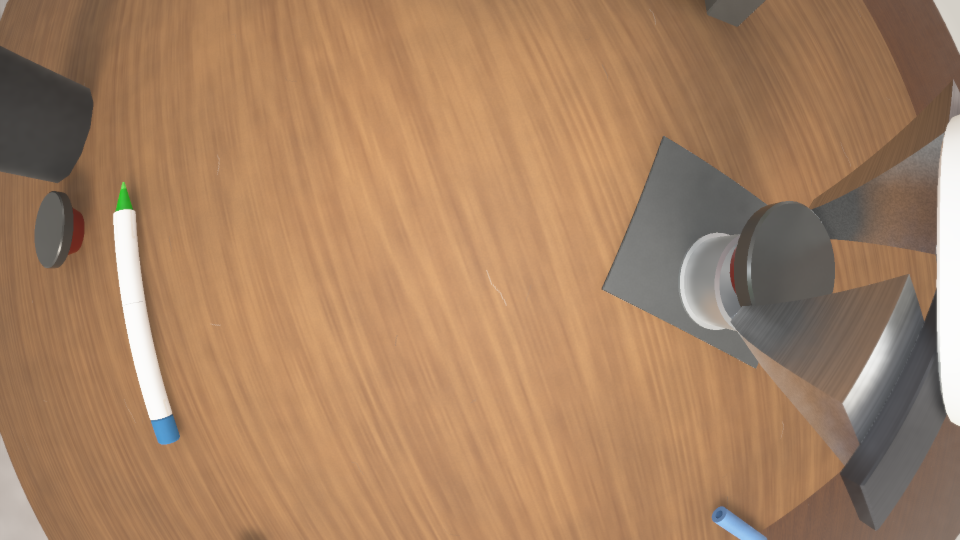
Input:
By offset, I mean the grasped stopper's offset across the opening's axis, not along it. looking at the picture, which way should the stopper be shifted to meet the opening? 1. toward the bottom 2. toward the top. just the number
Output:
1
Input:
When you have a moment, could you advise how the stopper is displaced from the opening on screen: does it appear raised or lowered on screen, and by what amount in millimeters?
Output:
Raised, 4.9 mm
